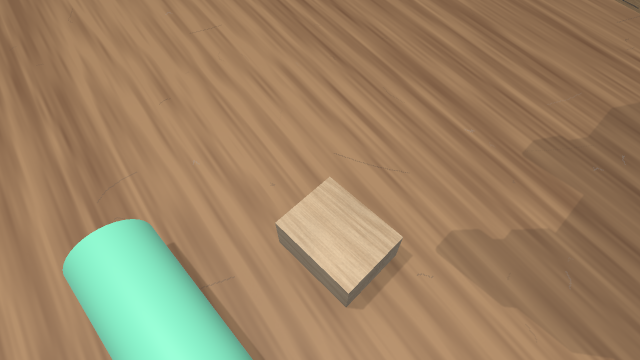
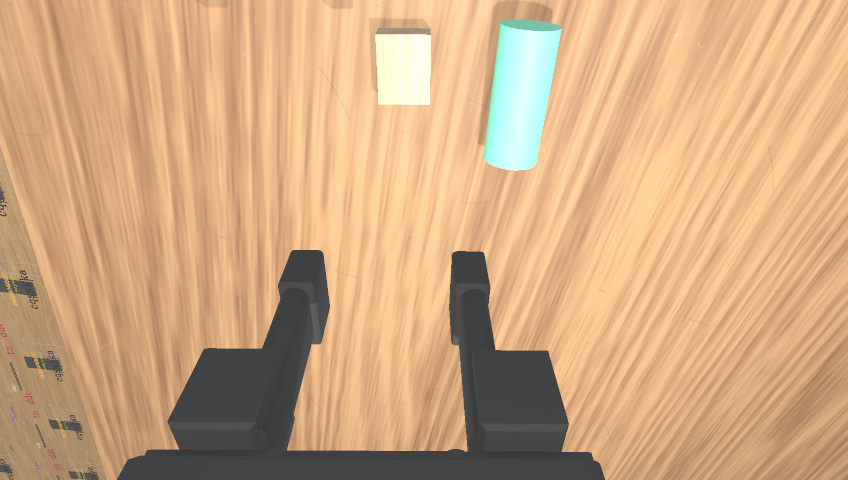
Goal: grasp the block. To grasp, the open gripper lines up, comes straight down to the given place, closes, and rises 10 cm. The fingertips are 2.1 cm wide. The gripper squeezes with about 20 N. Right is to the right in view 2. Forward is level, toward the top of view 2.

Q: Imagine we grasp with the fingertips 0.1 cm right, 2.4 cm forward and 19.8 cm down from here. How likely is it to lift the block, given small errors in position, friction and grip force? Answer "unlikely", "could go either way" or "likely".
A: could go either way
